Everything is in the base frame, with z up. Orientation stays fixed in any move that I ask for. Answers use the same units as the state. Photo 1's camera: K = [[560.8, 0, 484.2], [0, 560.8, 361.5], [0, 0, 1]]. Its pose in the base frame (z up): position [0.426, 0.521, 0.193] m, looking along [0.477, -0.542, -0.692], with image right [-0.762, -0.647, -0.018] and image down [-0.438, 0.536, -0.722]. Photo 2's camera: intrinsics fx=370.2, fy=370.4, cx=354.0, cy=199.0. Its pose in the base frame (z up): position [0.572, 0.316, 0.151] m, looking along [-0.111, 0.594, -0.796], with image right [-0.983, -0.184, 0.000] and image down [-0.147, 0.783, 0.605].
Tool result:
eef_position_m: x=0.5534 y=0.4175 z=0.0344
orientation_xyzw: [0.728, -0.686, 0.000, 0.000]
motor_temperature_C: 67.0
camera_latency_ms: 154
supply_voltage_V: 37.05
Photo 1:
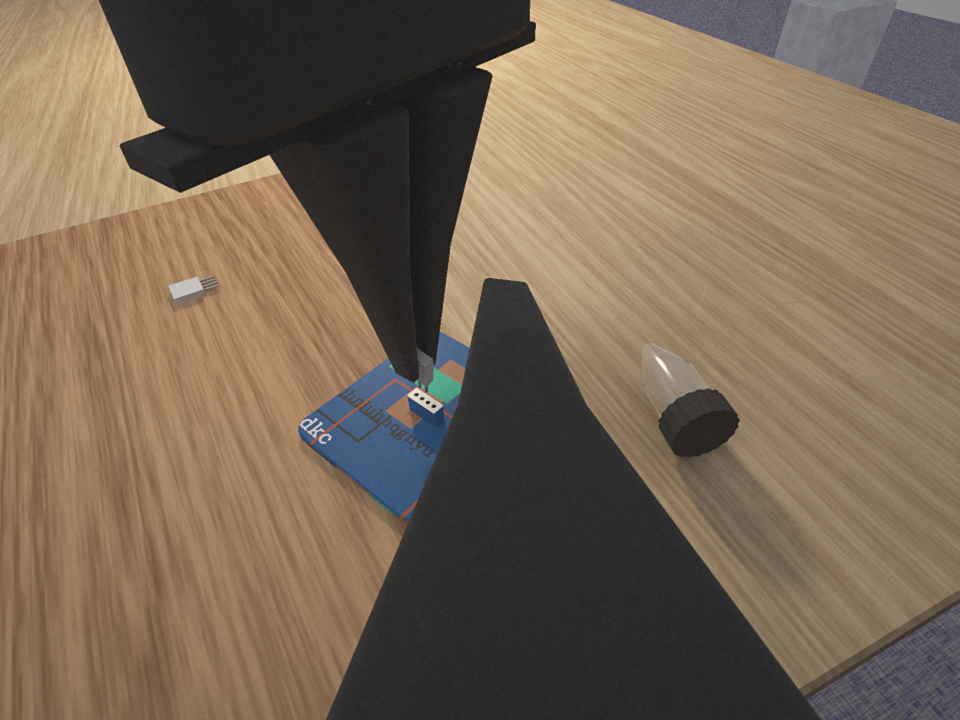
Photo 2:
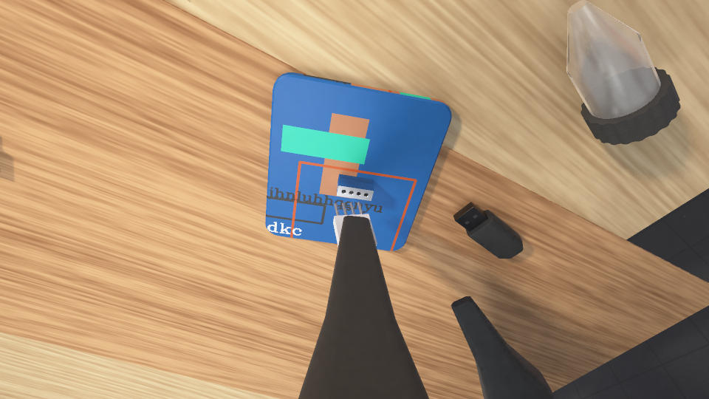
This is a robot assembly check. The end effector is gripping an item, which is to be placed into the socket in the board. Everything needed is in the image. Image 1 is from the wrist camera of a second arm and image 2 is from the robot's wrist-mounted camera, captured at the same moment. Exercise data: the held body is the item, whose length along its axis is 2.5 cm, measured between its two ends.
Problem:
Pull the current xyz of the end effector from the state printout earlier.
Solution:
x=0.5534 y=0.4175 z=0.0344
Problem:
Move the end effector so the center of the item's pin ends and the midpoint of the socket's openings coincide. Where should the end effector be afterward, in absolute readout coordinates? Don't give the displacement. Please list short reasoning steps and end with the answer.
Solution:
Now at x=0.5534 y=0.4175 z=0.0344
Move by x=-0.0035 y=-0.0003 z=-0.0079
x: 0.5534 - 0.0035 = 0.5499
y: 0.4175 - 0.0003 = 0.4172
z: 0.0344 - 0.0079 = 0.0265
So: x=0.5499 y=0.4172 z=0.0265
